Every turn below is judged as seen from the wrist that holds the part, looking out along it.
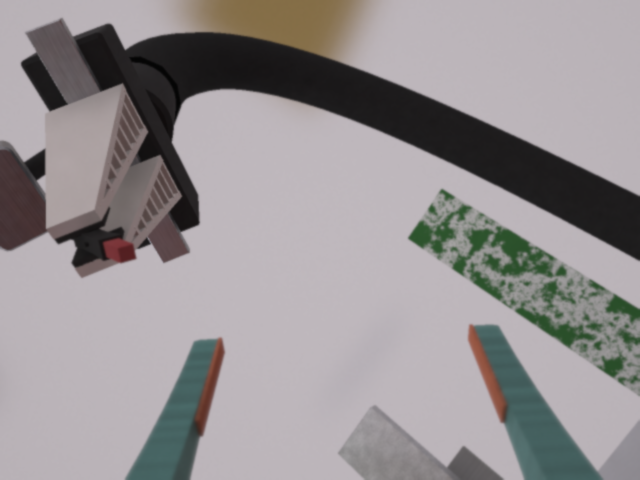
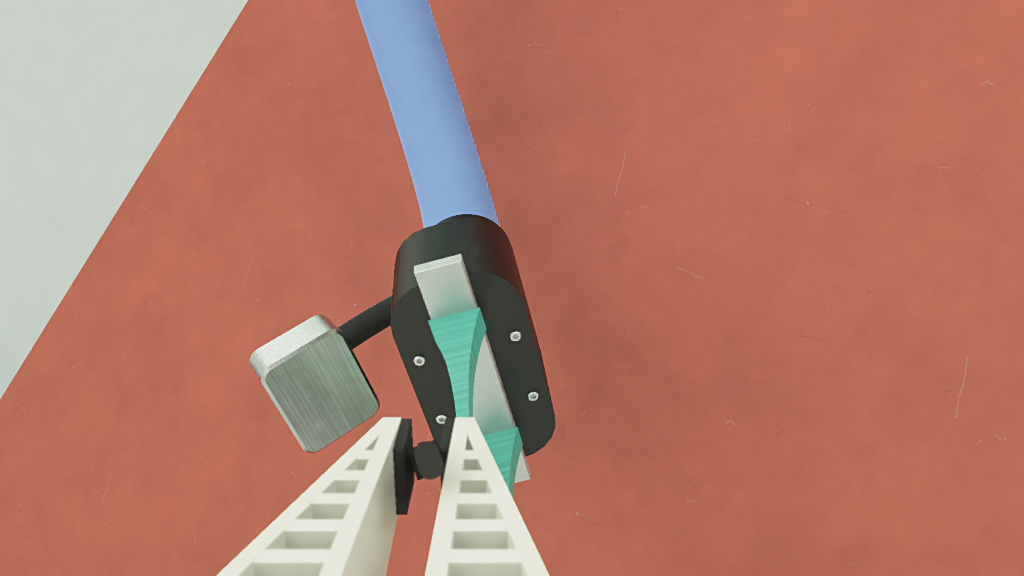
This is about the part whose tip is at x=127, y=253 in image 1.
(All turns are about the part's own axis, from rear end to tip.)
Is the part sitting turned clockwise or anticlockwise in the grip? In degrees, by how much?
anticlockwise, 19.4°
